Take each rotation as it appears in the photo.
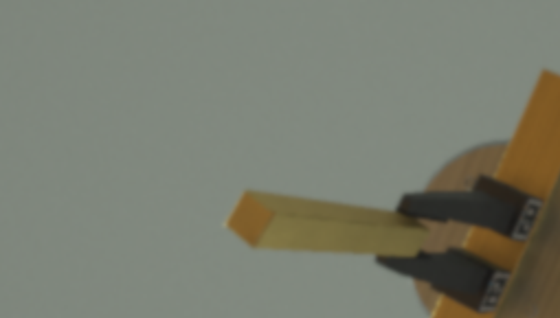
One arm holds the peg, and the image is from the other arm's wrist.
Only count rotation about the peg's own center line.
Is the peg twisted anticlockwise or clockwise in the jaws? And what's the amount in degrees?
Clockwise, 10°
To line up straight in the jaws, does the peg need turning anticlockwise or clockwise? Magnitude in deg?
Anticlockwise, 10°
